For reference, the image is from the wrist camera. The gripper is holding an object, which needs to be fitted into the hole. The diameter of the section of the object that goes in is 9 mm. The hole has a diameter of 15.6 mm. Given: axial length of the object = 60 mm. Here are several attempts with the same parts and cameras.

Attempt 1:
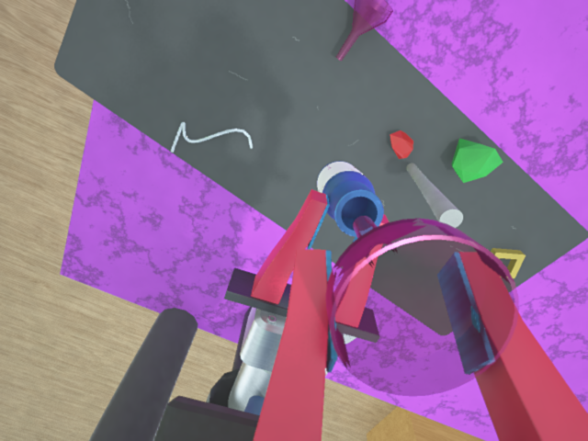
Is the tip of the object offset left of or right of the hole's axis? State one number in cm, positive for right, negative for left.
-0.23

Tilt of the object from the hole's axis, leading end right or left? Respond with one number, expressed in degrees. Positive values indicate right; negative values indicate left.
-0.2

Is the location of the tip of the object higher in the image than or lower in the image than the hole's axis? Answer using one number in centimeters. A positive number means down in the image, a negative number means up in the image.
-0.14

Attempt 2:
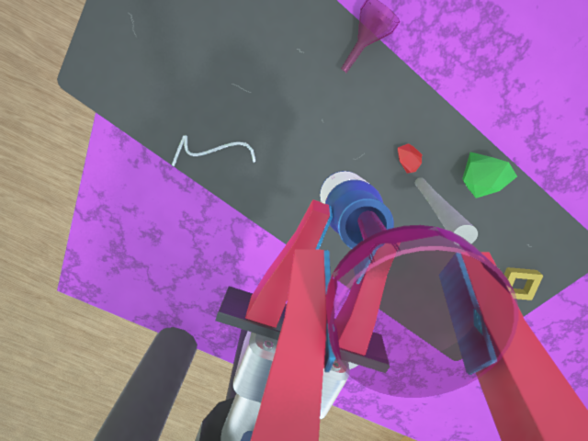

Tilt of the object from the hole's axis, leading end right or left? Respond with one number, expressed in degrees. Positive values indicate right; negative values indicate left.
0.4

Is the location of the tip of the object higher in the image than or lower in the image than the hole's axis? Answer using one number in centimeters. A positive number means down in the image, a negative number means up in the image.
-0.30
